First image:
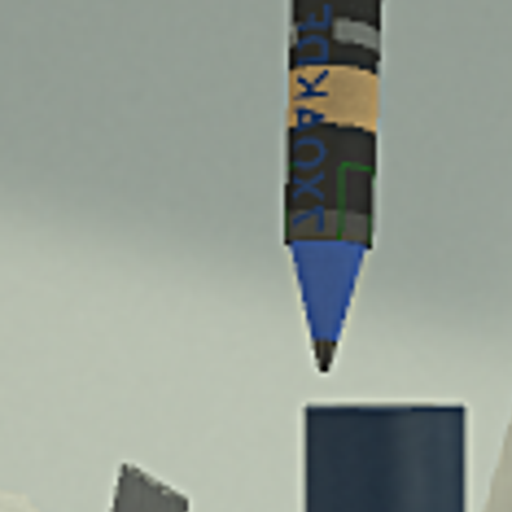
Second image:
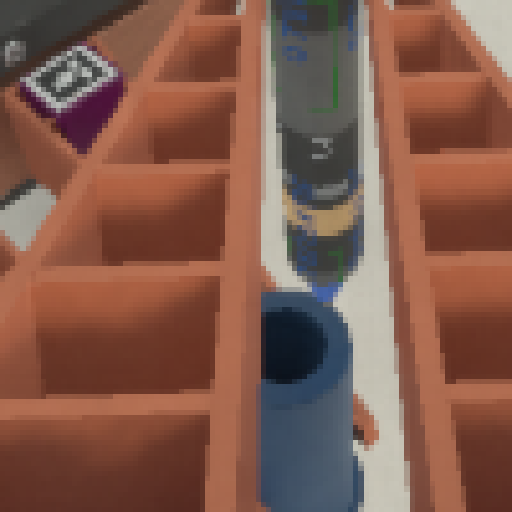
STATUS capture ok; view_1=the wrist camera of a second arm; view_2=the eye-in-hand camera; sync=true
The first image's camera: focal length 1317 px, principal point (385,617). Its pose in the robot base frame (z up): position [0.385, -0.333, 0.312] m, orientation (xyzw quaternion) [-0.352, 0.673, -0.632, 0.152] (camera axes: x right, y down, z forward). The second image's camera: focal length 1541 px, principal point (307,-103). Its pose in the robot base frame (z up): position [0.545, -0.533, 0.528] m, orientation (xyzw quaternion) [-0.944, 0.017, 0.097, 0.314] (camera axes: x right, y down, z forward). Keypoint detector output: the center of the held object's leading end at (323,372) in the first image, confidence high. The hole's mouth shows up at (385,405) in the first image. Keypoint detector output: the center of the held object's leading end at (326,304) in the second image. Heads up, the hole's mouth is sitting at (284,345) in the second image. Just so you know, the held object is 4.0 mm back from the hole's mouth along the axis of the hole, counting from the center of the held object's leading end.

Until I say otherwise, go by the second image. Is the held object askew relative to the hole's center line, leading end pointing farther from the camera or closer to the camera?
Farther

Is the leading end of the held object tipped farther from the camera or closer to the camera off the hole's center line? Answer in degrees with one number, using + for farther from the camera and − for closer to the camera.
4

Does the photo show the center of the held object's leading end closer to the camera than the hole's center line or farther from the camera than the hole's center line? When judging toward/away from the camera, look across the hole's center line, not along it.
Farther

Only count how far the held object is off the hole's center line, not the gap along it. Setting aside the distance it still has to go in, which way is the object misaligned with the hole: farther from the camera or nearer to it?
Farther

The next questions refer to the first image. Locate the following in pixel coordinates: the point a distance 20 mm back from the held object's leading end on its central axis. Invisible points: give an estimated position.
(329,202)

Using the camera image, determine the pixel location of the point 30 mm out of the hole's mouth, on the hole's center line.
(385,147)

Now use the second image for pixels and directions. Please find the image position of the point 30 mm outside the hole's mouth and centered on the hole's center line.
(275,224)

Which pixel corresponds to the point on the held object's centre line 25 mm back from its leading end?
(323,212)

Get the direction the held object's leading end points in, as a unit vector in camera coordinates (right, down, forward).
[0.03, 0.69, 0.72]

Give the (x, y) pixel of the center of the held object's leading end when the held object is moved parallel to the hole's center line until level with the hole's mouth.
(327,319)

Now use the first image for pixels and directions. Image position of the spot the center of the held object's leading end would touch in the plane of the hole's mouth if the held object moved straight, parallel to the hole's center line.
(324,405)

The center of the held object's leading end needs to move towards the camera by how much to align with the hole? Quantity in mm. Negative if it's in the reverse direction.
1.1

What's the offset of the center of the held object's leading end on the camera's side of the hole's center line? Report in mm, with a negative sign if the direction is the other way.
-1.1
